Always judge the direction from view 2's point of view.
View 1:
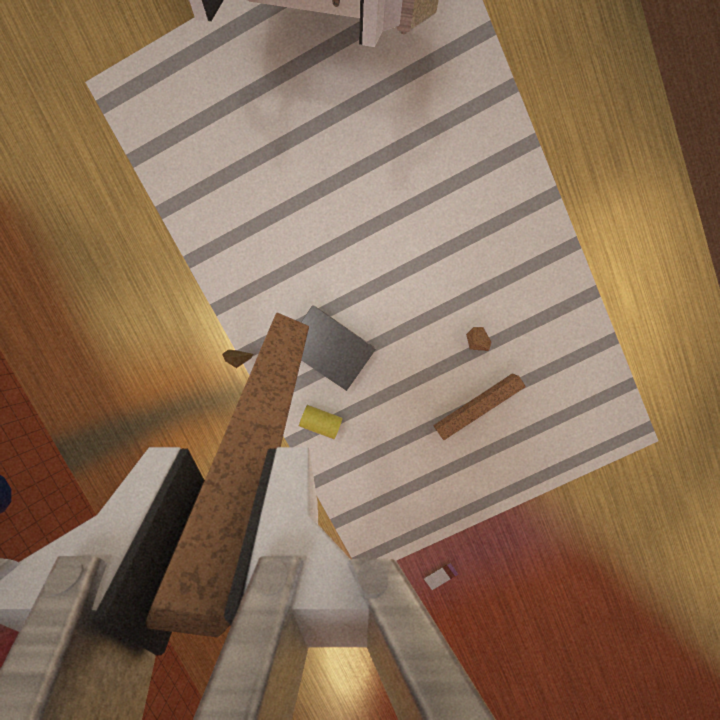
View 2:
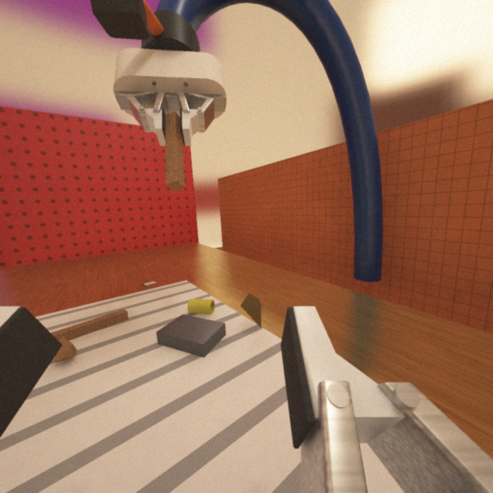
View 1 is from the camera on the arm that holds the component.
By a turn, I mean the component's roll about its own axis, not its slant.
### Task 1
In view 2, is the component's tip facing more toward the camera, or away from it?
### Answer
toward

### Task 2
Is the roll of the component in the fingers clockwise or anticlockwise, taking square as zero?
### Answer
anticlockwise
